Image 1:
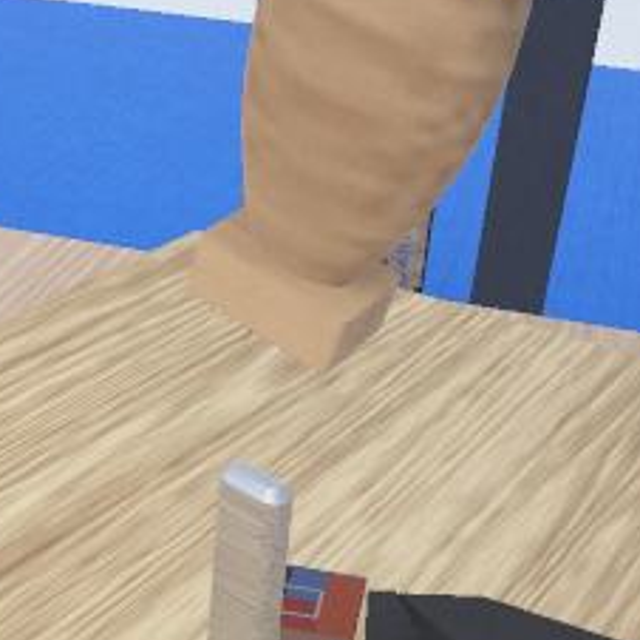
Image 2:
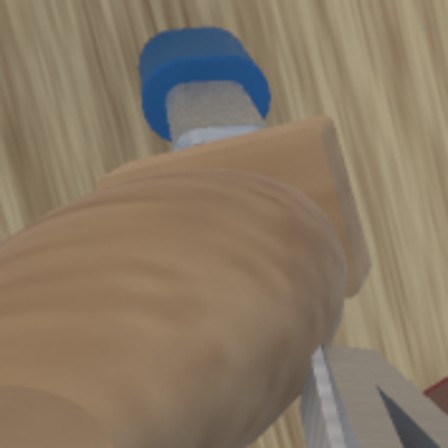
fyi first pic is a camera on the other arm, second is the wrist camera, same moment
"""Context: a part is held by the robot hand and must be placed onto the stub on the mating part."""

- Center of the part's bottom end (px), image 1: [283, 308]
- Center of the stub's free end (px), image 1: [257, 475]
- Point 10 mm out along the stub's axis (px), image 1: [262, 418]
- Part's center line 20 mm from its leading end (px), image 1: [325, 192]
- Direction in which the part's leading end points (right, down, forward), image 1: [-0.24, 0.71, 0.66]
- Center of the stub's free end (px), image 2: [226, 153]
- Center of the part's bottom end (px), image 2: [243, 217]
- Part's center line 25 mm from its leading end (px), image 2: [189, 272]
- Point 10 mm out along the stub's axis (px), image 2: [231, 167]
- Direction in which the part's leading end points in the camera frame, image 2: [0.30, -0.19, 0.94]
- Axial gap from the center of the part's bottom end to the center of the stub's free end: 27 mm
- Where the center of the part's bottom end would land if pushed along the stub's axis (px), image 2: [227, 172]
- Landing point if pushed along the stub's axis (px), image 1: [268, 470]

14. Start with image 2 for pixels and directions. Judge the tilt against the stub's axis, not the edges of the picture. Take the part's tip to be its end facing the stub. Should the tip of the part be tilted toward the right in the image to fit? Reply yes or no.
no

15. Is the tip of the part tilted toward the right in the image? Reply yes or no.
yes

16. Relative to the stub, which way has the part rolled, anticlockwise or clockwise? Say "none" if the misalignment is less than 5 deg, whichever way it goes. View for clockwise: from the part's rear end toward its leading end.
Anticlockwise

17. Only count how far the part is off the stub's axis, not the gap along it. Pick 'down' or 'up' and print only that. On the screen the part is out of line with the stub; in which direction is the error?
down

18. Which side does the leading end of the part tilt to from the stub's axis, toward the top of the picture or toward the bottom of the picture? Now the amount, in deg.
0 deg

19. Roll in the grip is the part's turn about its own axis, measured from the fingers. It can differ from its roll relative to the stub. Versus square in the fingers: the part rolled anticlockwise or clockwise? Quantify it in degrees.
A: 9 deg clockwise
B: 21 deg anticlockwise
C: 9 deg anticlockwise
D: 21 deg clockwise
B

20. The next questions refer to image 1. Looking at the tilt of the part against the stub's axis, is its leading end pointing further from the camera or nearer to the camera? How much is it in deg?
11 deg further

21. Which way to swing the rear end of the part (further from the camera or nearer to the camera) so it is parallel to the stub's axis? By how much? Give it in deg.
11 deg further

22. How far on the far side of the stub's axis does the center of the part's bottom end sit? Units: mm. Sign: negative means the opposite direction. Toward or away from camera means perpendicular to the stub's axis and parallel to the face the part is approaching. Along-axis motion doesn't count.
2

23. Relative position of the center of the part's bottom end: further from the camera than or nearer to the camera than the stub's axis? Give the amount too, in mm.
2 mm further
